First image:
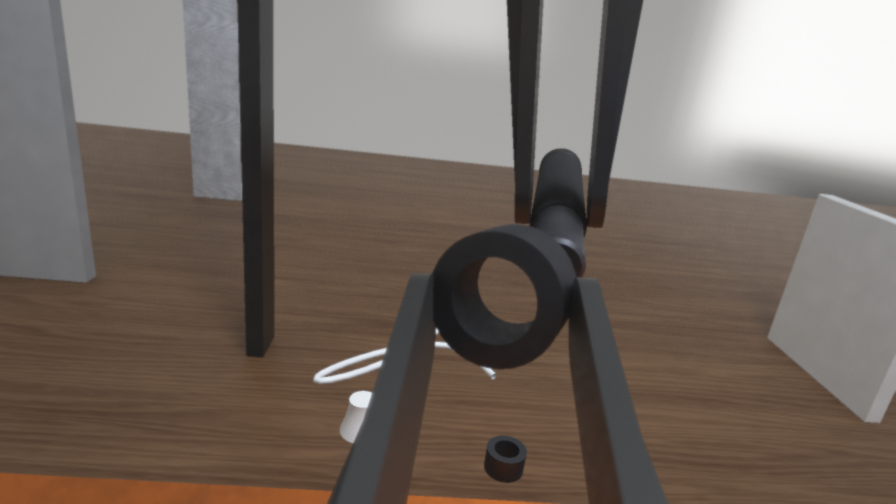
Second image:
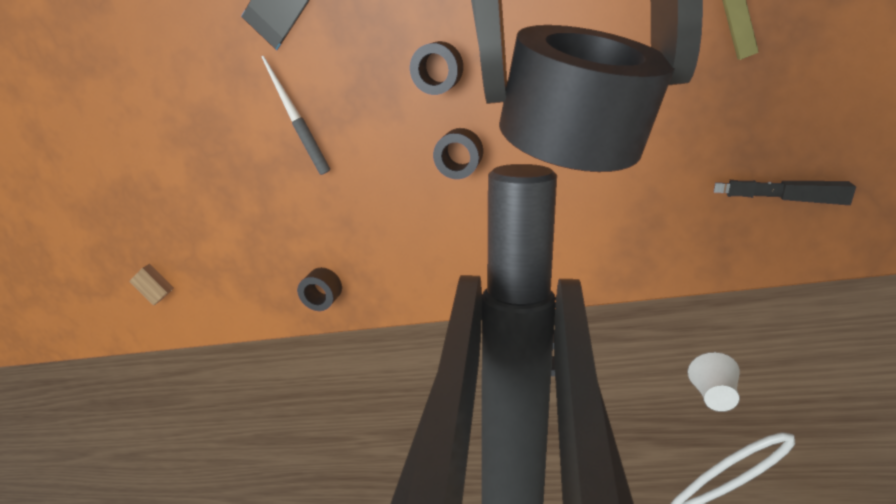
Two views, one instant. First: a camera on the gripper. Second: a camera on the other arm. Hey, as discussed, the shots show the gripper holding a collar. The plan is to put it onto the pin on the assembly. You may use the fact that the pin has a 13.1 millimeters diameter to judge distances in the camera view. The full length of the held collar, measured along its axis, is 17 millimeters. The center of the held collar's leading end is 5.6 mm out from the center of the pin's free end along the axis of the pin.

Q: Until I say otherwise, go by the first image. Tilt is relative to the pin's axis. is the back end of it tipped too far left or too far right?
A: left
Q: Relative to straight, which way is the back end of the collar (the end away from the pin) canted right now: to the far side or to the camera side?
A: Camera side
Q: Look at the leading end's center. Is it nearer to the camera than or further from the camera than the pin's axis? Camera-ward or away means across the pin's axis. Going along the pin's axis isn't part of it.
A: further
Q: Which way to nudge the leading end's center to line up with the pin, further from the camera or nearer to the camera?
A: nearer
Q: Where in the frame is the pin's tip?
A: [556, 266]
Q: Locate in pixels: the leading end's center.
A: [515, 285]
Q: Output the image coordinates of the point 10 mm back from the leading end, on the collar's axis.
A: [502, 294]
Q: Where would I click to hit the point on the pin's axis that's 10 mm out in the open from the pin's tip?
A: [555, 285]
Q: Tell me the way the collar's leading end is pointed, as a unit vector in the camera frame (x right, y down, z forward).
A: [0.36, -0.14, 0.92]
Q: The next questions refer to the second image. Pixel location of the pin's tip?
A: [522, 170]
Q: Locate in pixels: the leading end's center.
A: [569, 137]
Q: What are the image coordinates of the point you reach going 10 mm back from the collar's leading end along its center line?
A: [584, 85]
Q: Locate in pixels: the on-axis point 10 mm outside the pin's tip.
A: [524, 116]
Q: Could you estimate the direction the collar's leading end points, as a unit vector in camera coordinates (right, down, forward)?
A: [-0.14, 0.79, 0.59]
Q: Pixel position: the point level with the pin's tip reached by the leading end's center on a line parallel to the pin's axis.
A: [567, 167]
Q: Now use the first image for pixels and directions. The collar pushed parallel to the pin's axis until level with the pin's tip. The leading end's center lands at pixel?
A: [517, 274]
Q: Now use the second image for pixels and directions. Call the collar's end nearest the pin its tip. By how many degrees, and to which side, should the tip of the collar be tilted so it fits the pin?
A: 11° to the right
